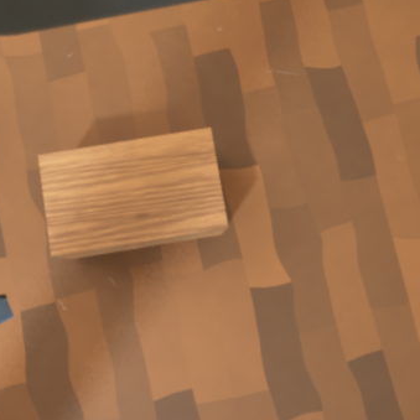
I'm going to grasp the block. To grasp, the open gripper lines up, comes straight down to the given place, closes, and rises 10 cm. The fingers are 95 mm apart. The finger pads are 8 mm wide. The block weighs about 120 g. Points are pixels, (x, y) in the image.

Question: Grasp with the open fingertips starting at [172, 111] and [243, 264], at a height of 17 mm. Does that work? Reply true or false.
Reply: true
